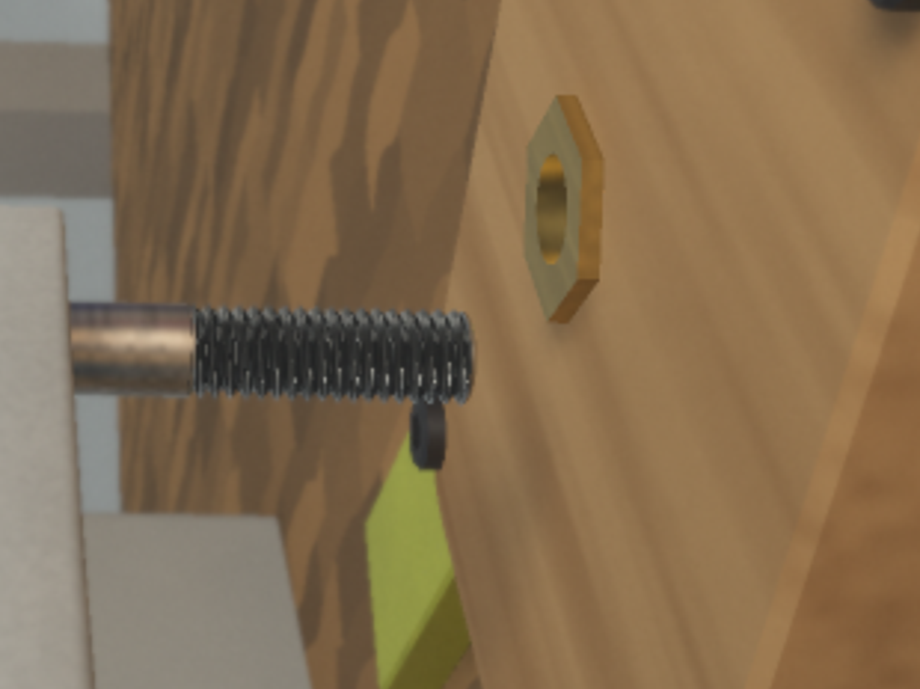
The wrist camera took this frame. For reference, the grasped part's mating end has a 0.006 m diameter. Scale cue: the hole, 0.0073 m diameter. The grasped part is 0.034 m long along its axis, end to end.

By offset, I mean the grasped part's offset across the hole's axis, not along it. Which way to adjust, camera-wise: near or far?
Far.
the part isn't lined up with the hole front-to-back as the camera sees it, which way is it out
forward, toward the camera
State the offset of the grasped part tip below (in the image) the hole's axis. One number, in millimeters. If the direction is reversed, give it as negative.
+10
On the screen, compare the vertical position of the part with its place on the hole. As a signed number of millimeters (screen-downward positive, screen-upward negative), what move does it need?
-10 mm
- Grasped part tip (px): [465, 357]
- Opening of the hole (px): [551, 209]
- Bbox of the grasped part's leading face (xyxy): [455, 310, 477, 404]
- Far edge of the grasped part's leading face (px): [455, 355]
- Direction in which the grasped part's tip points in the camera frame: [1.00, 0.03, 0.02]
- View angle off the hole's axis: 74 degrees
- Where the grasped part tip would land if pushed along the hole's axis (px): [574, 360]
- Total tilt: 0 degrees
